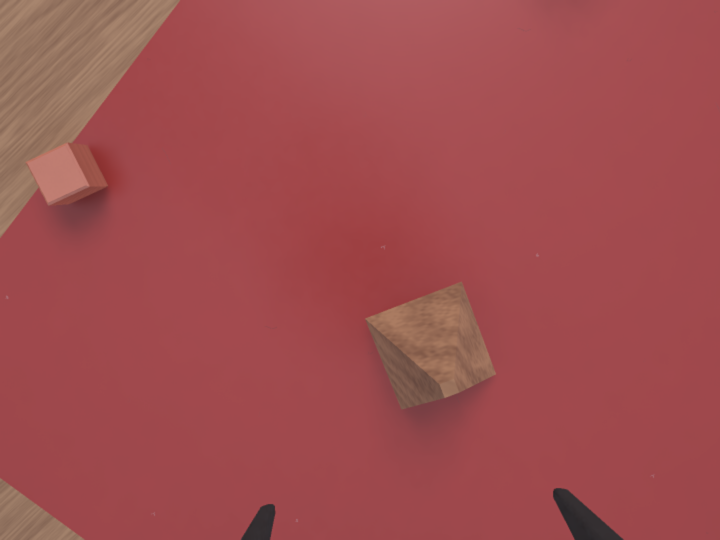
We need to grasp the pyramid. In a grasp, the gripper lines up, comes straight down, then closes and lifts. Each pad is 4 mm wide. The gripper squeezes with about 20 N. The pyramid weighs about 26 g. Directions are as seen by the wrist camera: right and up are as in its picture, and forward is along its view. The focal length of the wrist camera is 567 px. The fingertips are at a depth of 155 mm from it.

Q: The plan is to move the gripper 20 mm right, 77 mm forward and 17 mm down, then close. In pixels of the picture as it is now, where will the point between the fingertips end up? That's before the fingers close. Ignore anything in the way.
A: (444, 467)

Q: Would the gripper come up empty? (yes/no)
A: yes
